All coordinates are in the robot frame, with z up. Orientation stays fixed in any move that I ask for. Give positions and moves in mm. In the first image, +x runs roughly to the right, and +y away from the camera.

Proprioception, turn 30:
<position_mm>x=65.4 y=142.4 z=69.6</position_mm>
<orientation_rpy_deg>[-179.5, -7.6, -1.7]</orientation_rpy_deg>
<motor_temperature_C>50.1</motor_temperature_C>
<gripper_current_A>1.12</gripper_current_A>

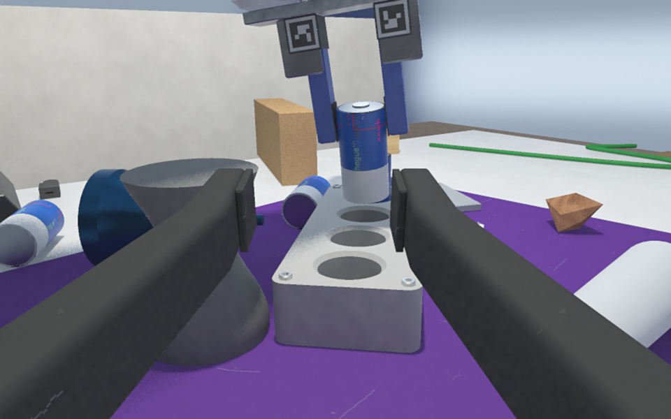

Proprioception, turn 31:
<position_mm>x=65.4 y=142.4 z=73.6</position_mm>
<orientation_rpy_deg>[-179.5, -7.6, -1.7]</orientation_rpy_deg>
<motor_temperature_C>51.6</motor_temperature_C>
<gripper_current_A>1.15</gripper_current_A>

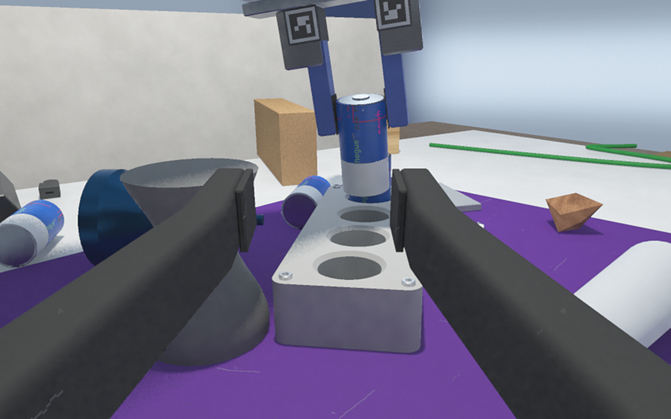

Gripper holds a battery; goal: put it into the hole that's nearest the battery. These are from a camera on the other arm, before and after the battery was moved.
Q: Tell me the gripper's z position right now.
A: 73.6 mm

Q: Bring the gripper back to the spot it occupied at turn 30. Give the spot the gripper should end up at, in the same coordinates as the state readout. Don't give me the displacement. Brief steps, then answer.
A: Now at x=65.4 y=142.4 z=73.6
Move by x=0.0 y=0.0 z=-4.0
x: 65.4 + 0.0 = 65.4
y: 142.4 + 0.0 = 142.4
z: 73.6 - 4.0 = 69.6
=> x=65.4 y=142.4 z=69.6
